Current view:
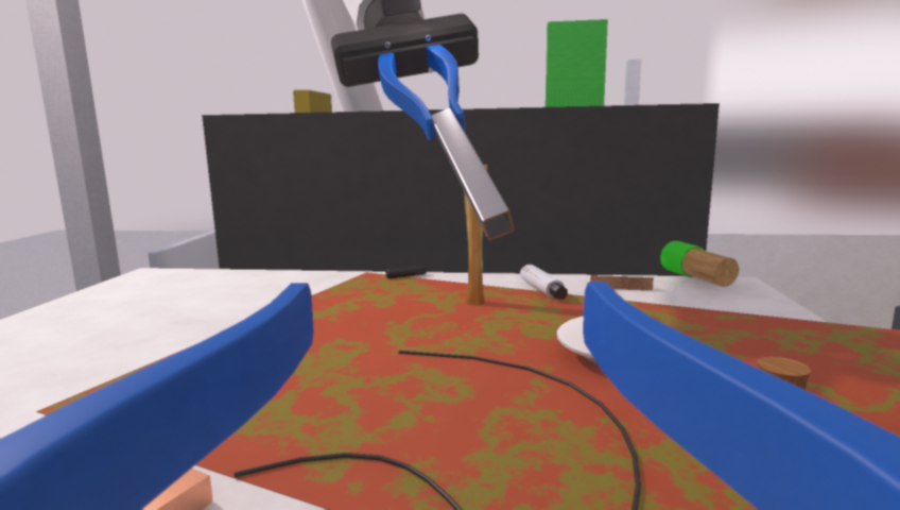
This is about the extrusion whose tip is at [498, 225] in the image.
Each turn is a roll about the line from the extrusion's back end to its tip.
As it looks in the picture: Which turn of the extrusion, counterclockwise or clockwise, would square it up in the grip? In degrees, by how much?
clockwise, 12°

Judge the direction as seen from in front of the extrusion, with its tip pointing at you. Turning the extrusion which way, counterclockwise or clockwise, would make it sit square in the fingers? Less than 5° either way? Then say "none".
clockwise

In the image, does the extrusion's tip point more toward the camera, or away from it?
toward
